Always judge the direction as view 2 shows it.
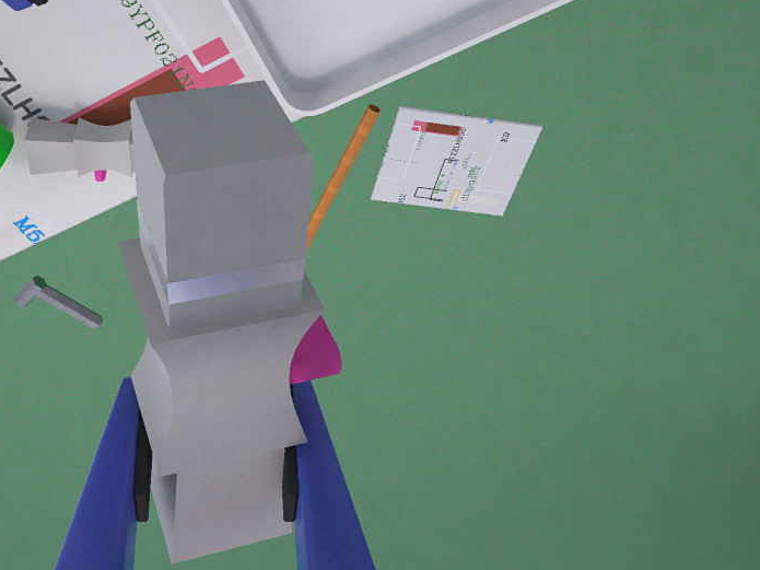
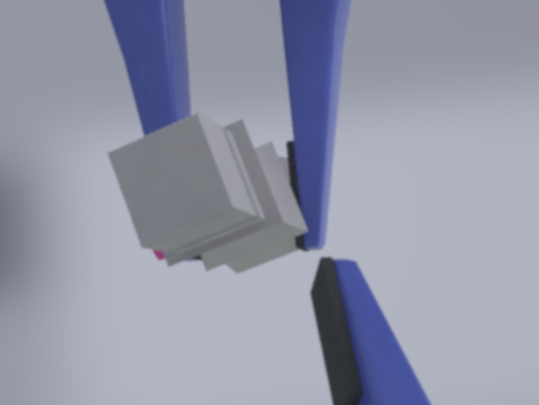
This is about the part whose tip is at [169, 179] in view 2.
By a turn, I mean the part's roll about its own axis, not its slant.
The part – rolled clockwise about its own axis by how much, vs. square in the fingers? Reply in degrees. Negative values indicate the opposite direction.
-16.1

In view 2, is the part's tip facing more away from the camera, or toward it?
Toward
